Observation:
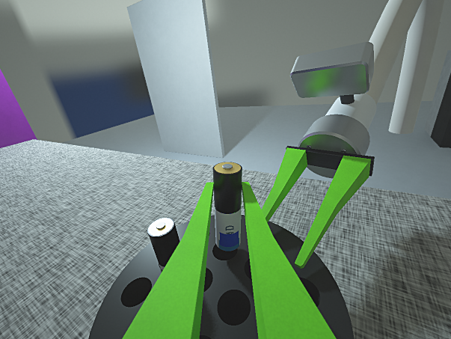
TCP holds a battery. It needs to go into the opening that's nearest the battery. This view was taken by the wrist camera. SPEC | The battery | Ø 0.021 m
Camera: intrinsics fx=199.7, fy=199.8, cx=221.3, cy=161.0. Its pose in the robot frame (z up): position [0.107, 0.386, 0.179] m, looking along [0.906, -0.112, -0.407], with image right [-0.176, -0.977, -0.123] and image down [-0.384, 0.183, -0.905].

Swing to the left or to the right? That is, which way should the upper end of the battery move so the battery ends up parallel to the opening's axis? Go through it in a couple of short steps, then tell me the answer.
Bottom at [228, 241]
50 mm back along its center line: [227, 191]
If it were straight, that would be at [220, 192]
The difference has a component of 7.0 px to the right
At about 1.33 px/mm, that's 7.0 / 1.33 = 5.3 mm
Its upper end leans asin(5.3 / 50) = 6° that way, so its bottom points to the left
=> left
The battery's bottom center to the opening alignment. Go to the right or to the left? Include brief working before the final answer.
Bottom at [228, 241], opening at [225, 249]
Gap along the axis ≈ 8.3 mm
Pushed straight in, it lands at [229, 248]
Its miss has a component of 4.2 px to the right
Scale that way ≈ 1.15 px/mm
Offset = 4.2 / 1.15 = 3.7 mm
=> left
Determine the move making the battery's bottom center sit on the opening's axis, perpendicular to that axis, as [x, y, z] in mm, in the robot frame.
[0.0, 3.7, 0.0]
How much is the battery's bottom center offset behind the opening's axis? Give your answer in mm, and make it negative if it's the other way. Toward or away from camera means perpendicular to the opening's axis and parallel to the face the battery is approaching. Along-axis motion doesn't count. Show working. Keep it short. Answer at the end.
Bottom at [228, 241], opening at [225, 249]
Gap along the axis ≈ 8.3 mm
Pushed straight in, it lands at [229, 248]
Its miss has a component of 0.3 px away from the viewer
Scale that way ≈ 0.93 px/mm
Offset = 0.3 / 0.93 = 0.3 mm
=> 0.3
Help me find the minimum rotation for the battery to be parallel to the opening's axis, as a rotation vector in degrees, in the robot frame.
[-6, 1, 0]
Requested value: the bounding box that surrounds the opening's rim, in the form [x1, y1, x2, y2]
[212, 239, 237, 260]
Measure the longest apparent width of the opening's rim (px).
25
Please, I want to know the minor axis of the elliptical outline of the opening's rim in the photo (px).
20
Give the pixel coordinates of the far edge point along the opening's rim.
[223, 240]
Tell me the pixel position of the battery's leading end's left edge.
[215, 242]
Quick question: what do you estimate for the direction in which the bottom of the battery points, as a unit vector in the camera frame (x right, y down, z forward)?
[0.02, 0.91, 0.40]
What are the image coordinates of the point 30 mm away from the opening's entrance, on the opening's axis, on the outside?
[220, 222]
